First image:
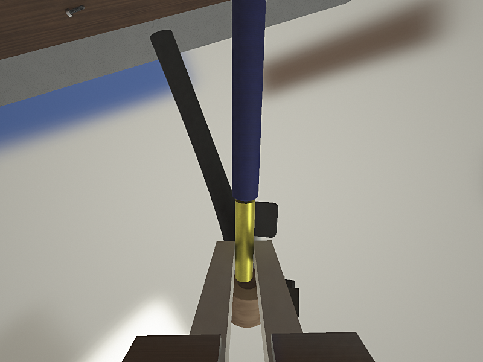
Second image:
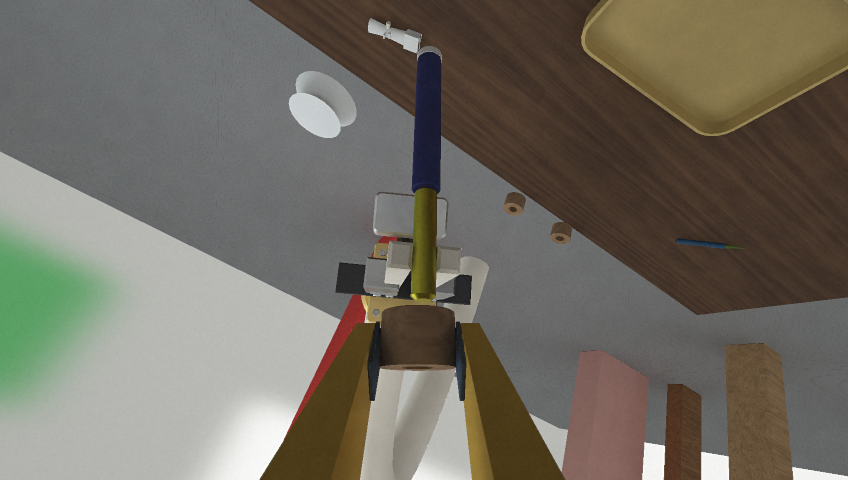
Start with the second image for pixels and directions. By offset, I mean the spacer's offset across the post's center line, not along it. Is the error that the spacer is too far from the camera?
No
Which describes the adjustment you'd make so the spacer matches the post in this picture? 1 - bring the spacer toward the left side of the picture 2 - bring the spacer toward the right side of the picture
2
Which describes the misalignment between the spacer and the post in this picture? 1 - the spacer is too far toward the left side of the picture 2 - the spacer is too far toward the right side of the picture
1
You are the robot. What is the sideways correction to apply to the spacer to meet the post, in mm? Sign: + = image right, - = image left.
+2 mm
